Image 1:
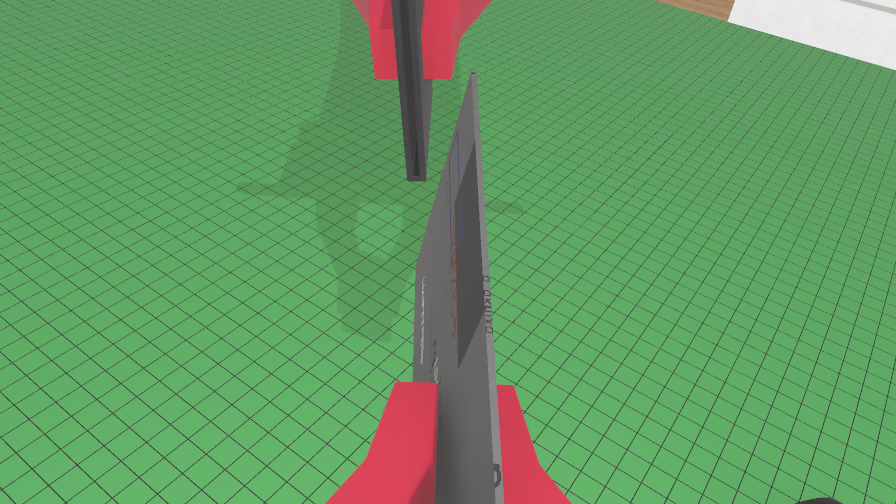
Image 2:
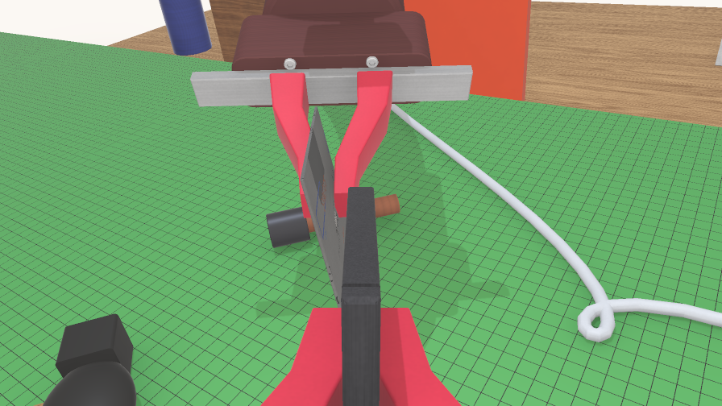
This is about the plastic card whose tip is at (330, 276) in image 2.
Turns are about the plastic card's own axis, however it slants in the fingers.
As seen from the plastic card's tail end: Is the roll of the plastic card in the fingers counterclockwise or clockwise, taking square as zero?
Clockwise
